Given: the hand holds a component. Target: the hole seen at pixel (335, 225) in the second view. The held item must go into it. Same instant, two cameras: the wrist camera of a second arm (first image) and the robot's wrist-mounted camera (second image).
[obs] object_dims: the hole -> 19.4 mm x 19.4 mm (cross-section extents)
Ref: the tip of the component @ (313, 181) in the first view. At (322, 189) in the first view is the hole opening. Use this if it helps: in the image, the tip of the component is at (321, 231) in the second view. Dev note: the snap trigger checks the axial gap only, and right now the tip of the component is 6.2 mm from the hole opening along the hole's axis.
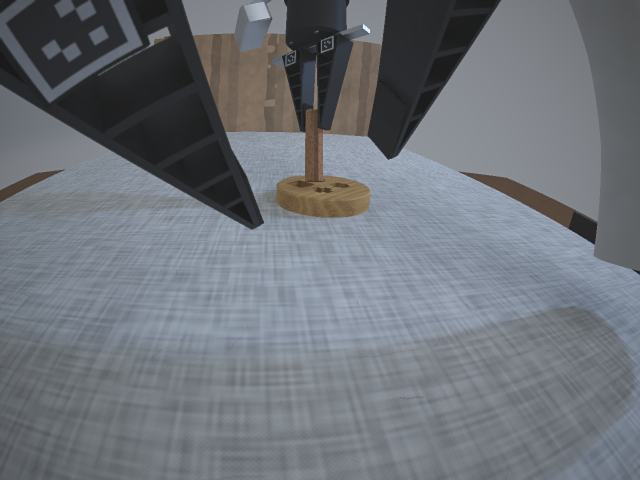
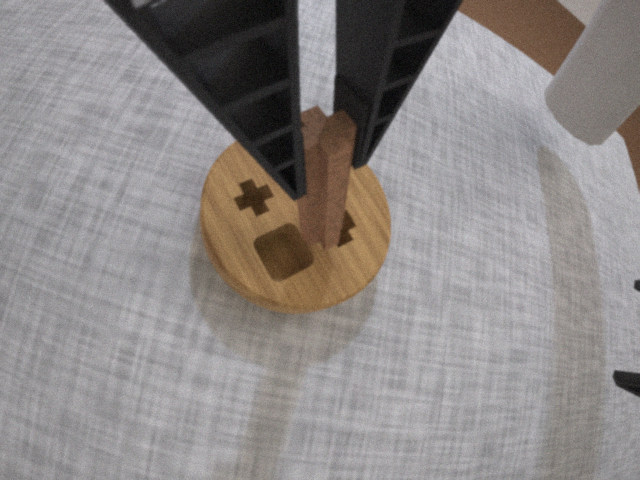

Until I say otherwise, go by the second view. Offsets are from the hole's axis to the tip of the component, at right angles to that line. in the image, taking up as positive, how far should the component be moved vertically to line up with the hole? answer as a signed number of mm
+6.1 mm

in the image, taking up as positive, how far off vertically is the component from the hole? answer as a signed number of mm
-6.1 mm

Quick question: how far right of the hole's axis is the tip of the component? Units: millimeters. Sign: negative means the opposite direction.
-9.0

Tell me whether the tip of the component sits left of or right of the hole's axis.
Left

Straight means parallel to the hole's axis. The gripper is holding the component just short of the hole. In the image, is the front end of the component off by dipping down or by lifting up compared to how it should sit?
down

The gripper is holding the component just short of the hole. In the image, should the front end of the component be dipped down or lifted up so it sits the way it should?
up

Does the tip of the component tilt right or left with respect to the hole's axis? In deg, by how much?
Right, 18.3°
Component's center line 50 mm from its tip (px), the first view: (314, 130)
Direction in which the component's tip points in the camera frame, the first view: [-0.01, 0.99, 0.11]
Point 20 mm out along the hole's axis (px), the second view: (352, 209)
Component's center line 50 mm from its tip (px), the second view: (322, 169)
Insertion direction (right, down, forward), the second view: [-0.31, 0.30, 0.90]
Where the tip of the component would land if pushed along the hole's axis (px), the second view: (317, 236)
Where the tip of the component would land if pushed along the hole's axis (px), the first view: (313, 187)

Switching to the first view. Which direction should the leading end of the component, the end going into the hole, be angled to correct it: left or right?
left

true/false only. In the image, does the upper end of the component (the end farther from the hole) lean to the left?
true
